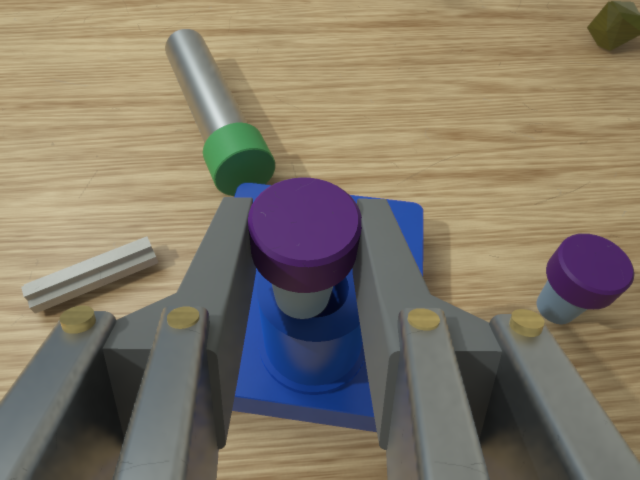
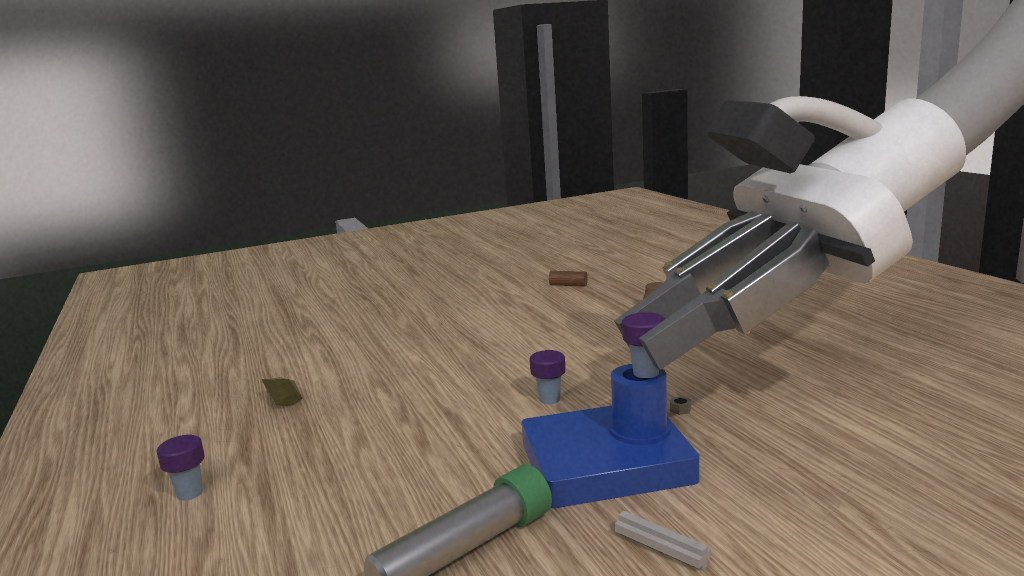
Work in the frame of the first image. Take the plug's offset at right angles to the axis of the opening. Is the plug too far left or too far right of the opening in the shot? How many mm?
Left, 3.6 mm
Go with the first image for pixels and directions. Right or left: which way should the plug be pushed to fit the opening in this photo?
It should be pushed to the right.
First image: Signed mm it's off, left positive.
3.6 mm
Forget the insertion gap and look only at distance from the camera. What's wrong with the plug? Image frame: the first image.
Too close to the camera.
